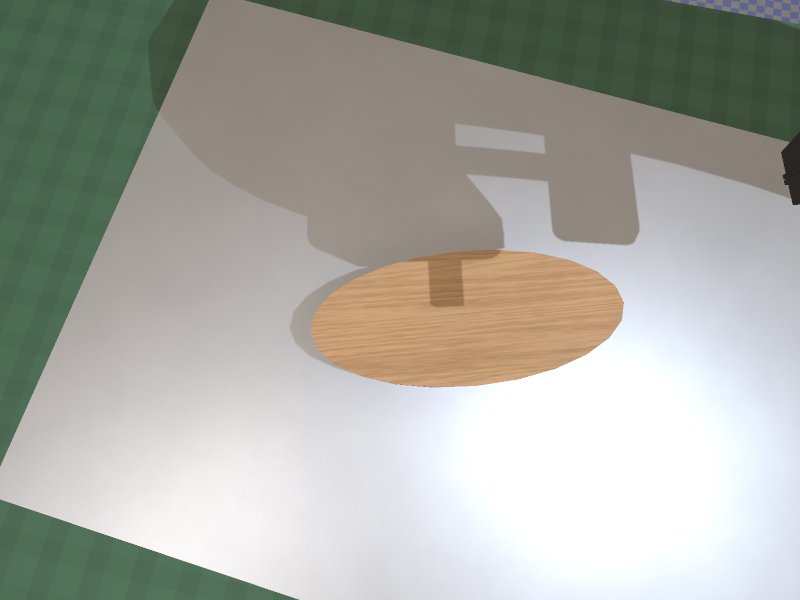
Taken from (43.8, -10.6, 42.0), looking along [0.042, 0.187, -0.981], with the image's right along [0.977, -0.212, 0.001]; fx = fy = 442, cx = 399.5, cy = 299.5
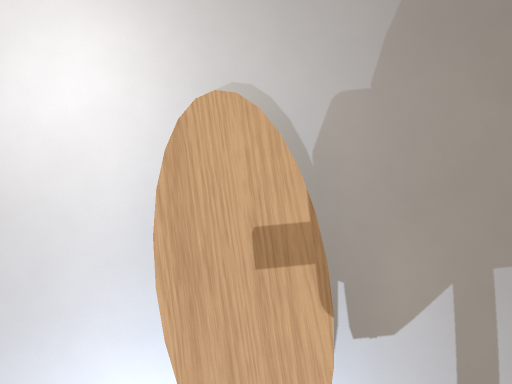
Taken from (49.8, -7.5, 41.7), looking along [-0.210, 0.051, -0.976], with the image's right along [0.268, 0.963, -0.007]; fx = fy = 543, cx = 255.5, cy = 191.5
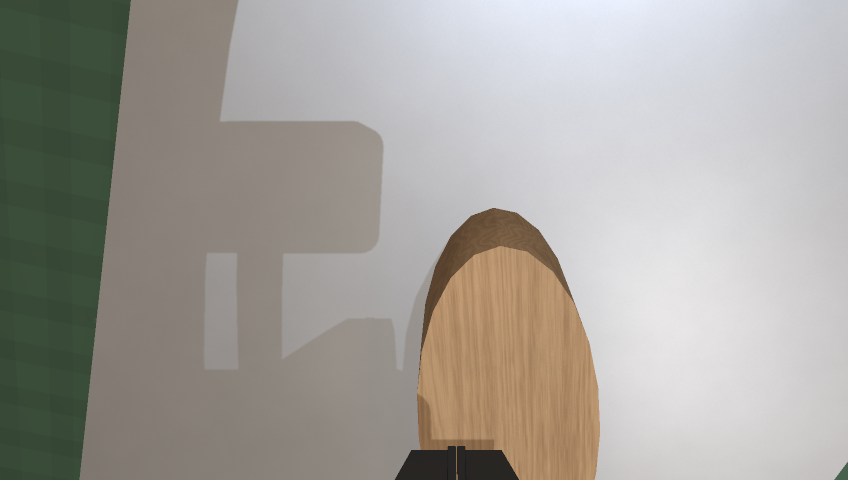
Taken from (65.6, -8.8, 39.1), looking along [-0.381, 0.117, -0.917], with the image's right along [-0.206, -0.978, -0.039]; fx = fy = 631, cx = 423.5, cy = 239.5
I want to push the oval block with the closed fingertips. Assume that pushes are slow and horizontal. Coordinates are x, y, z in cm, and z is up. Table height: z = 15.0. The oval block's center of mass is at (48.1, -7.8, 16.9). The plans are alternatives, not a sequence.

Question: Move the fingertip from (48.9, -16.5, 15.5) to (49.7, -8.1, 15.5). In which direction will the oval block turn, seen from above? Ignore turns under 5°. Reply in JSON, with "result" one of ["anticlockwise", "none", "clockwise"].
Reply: {"result": "anticlockwise"}

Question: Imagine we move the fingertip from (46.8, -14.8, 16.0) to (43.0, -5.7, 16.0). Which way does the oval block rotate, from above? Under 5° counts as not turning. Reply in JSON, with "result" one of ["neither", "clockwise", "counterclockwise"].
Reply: {"result": "clockwise"}

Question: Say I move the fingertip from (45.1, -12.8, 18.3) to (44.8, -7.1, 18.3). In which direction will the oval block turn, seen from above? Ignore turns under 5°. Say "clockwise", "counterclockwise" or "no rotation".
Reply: clockwise

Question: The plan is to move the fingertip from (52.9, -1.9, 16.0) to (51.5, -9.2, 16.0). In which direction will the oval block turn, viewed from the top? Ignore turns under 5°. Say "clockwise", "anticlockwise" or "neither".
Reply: clockwise

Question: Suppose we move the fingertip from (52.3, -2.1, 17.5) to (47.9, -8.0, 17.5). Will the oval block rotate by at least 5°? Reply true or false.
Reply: false

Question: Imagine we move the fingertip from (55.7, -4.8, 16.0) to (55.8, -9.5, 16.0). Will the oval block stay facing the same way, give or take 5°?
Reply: No.

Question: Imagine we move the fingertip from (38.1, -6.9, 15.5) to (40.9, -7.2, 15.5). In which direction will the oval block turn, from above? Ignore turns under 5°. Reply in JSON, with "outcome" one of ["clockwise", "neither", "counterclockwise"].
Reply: {"outcome": "neither"}

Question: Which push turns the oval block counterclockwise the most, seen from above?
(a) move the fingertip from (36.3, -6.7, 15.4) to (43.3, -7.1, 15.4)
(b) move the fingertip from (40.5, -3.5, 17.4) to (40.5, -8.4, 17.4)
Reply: (b)
